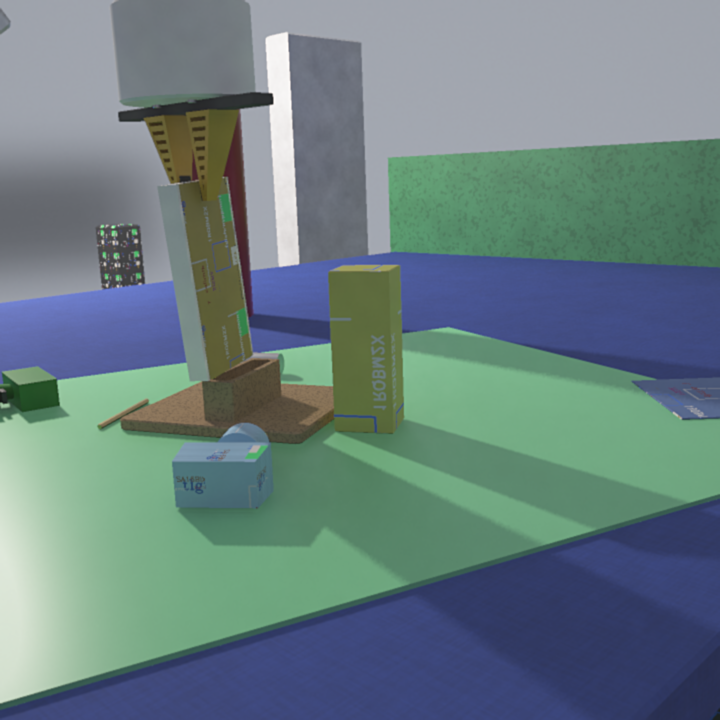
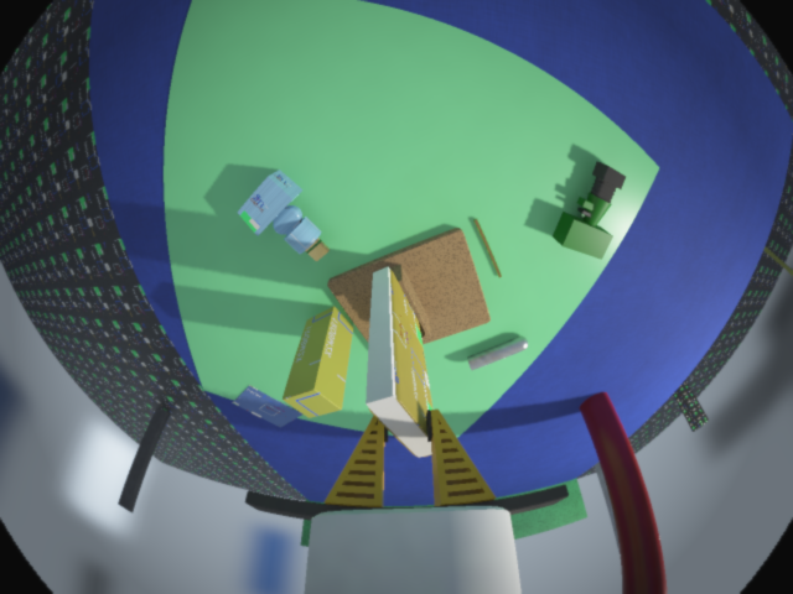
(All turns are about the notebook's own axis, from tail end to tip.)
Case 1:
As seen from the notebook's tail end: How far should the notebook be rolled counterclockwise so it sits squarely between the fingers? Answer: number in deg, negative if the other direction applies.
-25
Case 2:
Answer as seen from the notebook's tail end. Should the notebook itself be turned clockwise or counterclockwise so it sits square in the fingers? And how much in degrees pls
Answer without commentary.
Clockwise, 25 degrees
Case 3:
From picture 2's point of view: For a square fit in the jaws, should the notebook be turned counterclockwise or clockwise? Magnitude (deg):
Clockwise, 25 degrees
